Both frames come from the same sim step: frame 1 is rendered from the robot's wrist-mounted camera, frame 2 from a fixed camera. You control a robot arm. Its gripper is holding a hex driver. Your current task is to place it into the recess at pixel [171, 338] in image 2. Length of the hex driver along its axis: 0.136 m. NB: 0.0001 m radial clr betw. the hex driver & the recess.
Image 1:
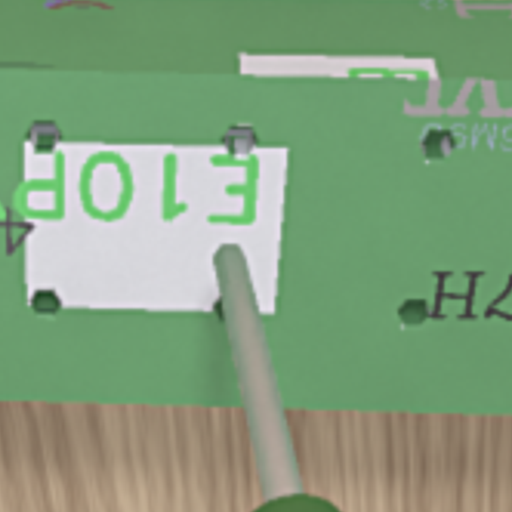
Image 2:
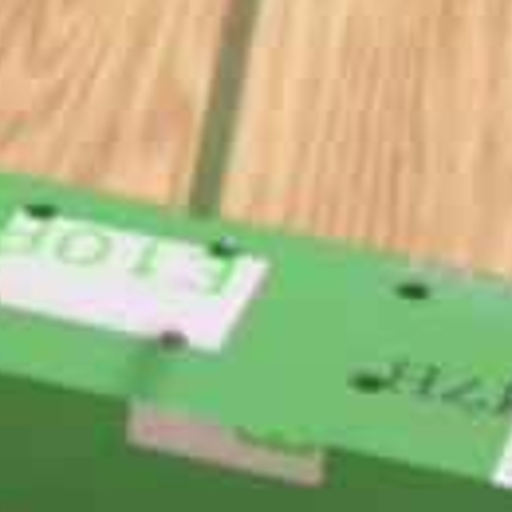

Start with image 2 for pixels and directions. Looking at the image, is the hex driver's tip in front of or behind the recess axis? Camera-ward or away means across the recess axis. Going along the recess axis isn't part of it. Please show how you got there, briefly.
Image 2: tip at (200, 213), recess at (171, 338)
Image 1: tip at (228, 255), recess at (228, 308)
Let g be the gap along the axis, d the offset away from image 2's camera, and s the offset to the right in image 2
s ≈ 2.5 mm
In image 2 it looks 17.5 mm out along the axis: 0.86 g + 0.51 d = 17.5
In image 1 it looks -7.2 mm out along the axis: 0.51 g - 0.85 d - 0.13 s = -7.2
Solving: g = 11.5 mm, d = 15.0 mm
Answer: behind
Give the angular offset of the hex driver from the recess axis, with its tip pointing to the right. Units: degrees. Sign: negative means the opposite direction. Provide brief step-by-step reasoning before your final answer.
Tip at (200, 213)
30 mm back along its center line: (238, 28)
If it were straight, that would be at (217, 19)
The difference has a component of 20.8 px to the right
At about 7.52 px/mm, that's 20.8 / 7.52 = 2.8 mm
Its tail end leans asin(2.8 / 30) = 5° that way, so its tip points to the left
Answer: -5
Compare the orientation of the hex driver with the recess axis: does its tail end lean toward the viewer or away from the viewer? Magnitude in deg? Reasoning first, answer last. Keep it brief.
If it were straight, the hex driver would be seen about 61° from end-on
It's seen about 58° from end-on
Its tail end leans 61 - 58 = 3° toward the viewer, so its tip points away from the viewer
Answer: toward, 3 degrees
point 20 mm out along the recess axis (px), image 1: (231, 383)
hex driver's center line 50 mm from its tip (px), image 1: (280, 484)
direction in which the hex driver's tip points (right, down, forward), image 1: [-0.04, -0.64, 0.77]
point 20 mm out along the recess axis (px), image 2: (182, 210)
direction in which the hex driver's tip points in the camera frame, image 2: [-0.09, 0.85, 0.51]
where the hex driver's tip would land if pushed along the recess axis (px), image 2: (193, 285)
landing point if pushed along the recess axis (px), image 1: (227, 215)
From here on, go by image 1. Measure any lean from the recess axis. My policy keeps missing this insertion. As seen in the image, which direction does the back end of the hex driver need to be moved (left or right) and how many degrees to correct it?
Left, 6 degrees
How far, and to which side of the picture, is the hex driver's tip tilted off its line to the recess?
6° to the left
